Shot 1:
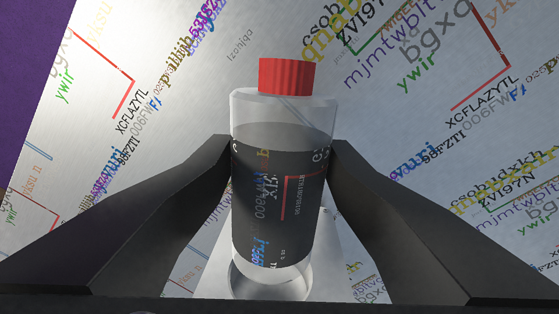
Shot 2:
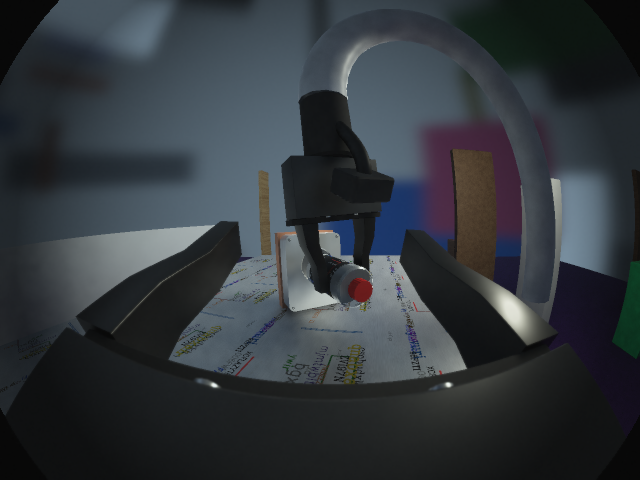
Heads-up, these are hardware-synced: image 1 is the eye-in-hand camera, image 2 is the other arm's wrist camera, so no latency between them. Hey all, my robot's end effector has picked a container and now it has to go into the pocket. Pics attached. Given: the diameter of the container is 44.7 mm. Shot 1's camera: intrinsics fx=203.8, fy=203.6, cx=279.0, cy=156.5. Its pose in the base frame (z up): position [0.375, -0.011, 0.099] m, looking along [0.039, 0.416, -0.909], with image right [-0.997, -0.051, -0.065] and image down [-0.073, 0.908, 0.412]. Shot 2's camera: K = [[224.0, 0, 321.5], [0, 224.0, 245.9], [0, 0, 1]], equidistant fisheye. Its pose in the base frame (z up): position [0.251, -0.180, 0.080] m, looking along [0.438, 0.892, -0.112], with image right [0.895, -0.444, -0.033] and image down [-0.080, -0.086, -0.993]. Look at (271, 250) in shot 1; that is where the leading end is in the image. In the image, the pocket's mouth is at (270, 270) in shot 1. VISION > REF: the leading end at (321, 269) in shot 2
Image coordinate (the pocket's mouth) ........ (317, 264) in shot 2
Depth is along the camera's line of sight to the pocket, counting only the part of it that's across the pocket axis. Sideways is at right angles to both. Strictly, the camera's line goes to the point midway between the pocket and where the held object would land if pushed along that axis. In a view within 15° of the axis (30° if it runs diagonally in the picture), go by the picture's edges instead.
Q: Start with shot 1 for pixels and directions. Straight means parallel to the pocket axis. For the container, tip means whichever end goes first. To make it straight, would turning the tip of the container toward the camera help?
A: No
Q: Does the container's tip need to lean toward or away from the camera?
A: It needs to lean away from the camera.
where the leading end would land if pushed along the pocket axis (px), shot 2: (317, 268)
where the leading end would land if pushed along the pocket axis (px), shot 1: (271, 262)
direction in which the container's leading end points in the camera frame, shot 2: [-0.42, -0.13, 0.90]
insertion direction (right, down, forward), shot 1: [-0.05, 0.91, 0.42]
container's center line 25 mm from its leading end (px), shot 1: (274, 215)
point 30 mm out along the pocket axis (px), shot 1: (272, 230)
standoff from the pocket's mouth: 1.01 cm
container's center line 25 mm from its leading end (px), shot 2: (329, 274)
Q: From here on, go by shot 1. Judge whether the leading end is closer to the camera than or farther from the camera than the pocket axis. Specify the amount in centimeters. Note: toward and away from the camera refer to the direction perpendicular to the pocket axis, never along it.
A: 0.51 cm farther
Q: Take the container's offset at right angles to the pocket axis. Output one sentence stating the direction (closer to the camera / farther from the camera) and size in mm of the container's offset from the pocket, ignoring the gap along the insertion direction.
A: The container is 5.1 mm farther from the camera.
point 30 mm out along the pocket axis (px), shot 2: (327, 268)
